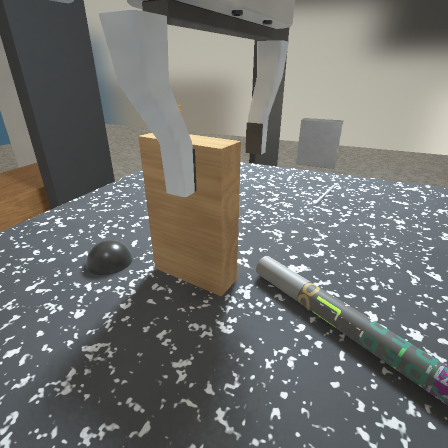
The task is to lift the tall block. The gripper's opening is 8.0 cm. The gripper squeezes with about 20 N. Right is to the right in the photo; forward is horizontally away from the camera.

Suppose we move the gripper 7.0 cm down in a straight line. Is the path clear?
No.
